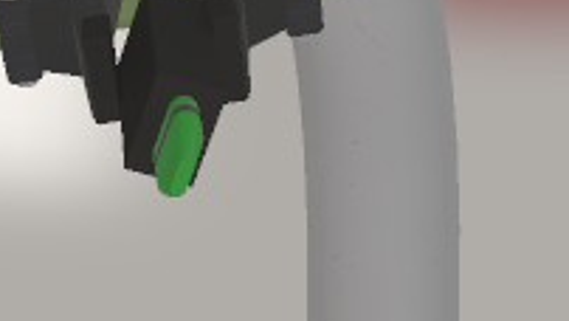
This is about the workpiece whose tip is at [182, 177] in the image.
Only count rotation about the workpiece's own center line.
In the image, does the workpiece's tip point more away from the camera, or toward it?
Toward
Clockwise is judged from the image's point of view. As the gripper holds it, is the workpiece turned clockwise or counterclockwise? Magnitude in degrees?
Clockwise, 27°
